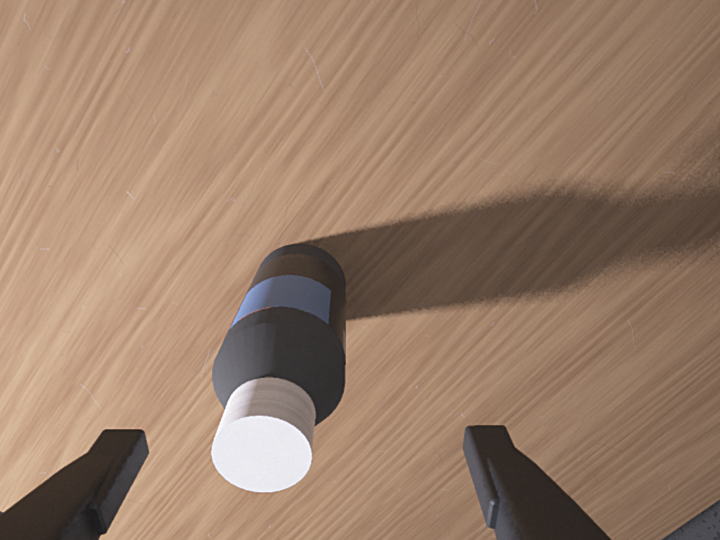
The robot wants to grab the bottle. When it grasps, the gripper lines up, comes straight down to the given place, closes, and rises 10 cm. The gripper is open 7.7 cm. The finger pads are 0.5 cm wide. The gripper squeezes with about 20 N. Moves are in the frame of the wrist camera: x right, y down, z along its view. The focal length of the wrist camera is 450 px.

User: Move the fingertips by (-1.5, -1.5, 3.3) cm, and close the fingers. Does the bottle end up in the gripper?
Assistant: No.

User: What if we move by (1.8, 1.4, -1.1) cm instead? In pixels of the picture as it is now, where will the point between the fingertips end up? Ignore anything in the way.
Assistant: (381, 521)

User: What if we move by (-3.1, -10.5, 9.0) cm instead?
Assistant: (261, 126)
